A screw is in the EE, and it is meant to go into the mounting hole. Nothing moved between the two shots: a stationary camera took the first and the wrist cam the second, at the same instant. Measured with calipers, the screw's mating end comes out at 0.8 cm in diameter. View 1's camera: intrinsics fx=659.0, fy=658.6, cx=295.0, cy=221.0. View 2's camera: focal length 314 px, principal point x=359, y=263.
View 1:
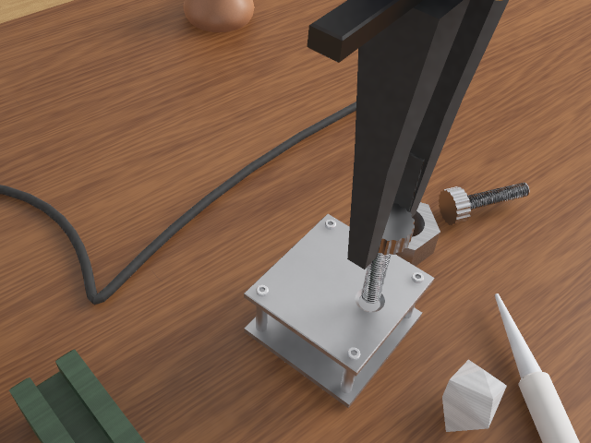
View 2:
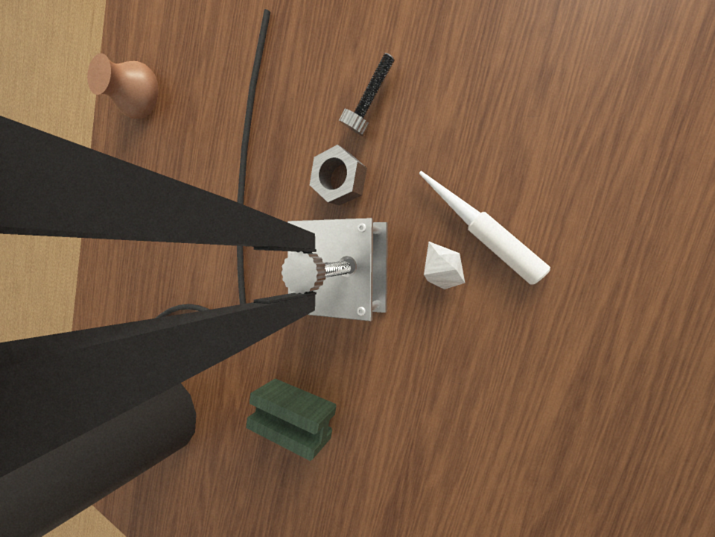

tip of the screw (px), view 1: x=370, y=296
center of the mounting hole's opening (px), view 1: x=370, y=299
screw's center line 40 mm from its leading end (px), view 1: x=385, y=234
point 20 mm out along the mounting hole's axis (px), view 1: x=376, y=271
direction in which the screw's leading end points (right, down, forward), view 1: [-0.05, 0.66, 0.75]
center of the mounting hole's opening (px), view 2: x=347, y=266
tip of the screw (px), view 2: x=345, y=267
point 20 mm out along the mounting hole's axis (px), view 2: x=331, y=268
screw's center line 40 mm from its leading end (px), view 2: x=308, y=271
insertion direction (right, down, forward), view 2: [0.39, -0.04, 0.92]
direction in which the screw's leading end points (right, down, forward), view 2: [0.39, -0.03, 0.92]
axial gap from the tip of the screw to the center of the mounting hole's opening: 3 mm
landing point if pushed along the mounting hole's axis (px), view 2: x=347, y=267
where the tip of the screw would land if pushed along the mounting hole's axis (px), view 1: x=369, y=300

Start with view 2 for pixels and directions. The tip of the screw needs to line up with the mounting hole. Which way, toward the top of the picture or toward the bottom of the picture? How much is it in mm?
up, 1 mm

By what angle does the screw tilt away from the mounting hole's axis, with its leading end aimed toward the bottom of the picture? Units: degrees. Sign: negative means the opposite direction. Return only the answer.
0
